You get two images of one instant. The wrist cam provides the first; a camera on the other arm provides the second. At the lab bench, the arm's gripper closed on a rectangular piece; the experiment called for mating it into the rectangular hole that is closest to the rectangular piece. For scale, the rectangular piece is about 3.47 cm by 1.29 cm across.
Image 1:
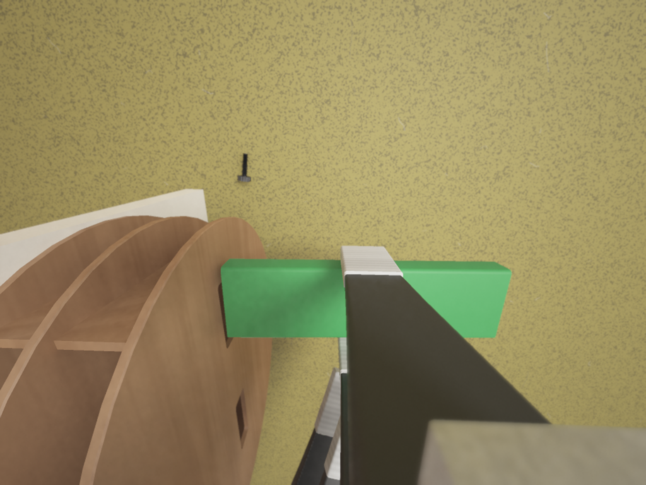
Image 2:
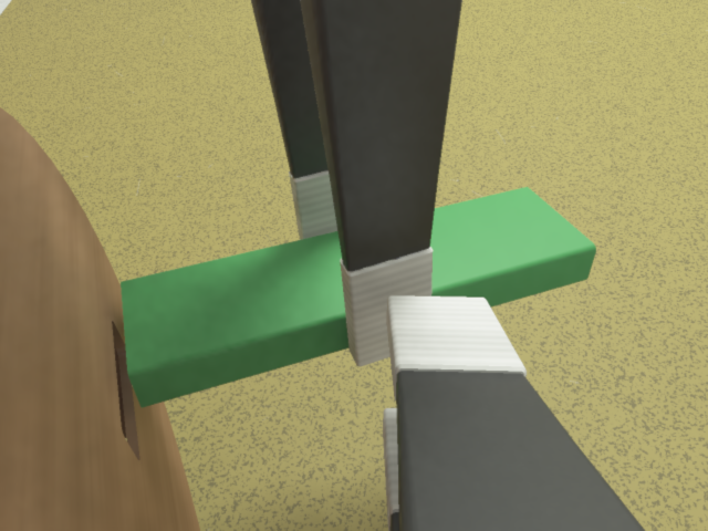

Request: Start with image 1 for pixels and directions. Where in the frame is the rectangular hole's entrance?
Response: [227, 311]

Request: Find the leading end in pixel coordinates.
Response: [229, 297]

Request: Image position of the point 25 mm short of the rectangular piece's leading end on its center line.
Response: [283, 298]

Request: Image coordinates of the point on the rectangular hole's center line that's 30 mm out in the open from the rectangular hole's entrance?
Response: [289, 313]

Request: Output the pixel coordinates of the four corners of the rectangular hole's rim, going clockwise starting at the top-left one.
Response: [228, 273], [236, 332], [226, 350], [217, 286]

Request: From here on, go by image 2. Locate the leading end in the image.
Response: [130, 341]

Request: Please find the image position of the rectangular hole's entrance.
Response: [125, 386]

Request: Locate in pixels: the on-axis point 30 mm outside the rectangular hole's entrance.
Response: [247, 347]

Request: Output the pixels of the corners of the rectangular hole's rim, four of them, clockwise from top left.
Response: [111, 317], [127, 350], [140, 464], [121, 433]

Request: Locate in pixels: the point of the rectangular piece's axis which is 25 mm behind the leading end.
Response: [230, 315]

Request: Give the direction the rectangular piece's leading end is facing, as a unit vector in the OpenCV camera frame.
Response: [-0.94, 0.23, -0.25]

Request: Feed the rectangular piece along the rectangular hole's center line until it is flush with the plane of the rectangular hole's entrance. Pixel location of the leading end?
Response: [116, 345]

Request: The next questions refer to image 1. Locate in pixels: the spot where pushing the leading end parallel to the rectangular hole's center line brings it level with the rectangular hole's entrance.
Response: [222, 297]

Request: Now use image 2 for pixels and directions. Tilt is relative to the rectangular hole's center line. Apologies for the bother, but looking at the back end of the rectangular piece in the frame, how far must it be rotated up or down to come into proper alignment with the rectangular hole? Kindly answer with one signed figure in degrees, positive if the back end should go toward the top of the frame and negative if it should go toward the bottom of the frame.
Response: +2°

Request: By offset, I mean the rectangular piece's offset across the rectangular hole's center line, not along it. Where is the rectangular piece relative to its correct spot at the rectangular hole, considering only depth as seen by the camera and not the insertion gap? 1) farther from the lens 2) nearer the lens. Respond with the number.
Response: 1

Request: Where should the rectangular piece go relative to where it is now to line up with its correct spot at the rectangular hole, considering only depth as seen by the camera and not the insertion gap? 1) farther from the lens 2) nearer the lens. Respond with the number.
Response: 2

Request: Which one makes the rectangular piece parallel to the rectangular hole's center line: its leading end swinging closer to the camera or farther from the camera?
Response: Farther

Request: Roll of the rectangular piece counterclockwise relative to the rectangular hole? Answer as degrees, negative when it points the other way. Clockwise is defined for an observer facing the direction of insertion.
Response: -3

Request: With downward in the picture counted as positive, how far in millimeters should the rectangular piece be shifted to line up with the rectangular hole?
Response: +10 mm

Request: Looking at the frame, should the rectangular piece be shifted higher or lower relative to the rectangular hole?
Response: Lower

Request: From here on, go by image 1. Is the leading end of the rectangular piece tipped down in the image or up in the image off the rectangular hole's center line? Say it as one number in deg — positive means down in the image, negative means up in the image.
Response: 1
